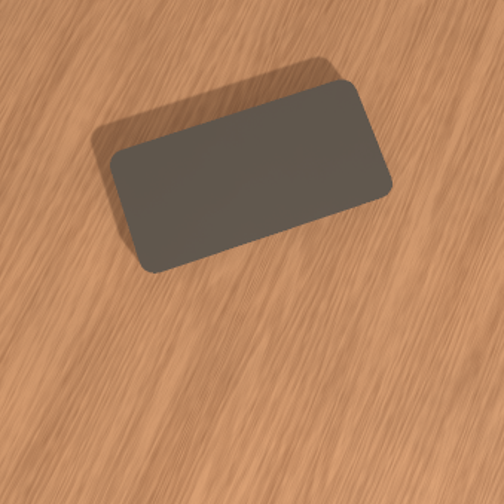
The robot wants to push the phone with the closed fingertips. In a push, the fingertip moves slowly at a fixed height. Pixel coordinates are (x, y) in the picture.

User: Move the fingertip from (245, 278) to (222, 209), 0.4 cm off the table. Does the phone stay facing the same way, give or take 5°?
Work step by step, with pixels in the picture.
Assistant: In the picture, it goes mostly up.
The center of mass is at (250, 174).
The push's line passes left of the center of mass.
Pushing up, left of the center of mass, turns it clockwise.
Answer: No.
